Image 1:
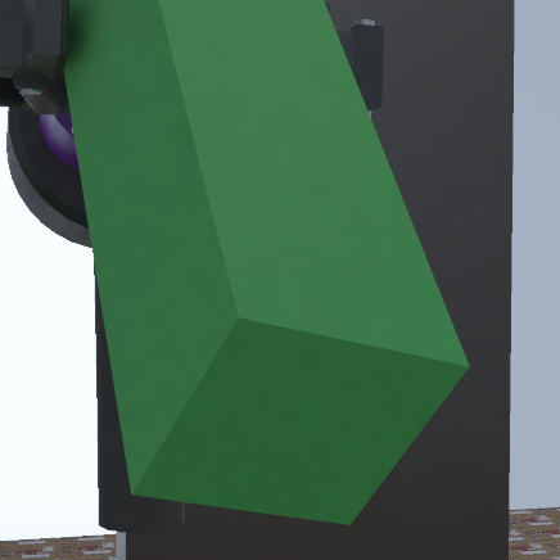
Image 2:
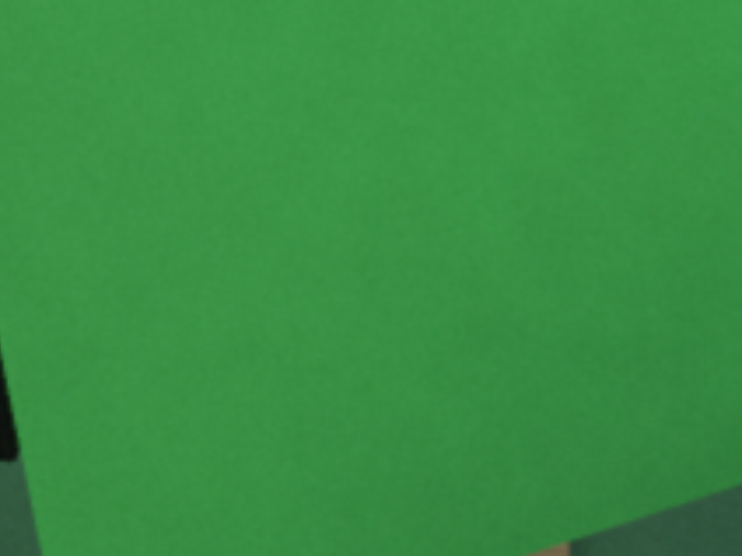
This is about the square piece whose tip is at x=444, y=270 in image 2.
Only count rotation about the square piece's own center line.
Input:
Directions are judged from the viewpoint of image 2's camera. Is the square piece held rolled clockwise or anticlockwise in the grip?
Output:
Anticlockwise
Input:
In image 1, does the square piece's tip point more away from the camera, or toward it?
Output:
Toward
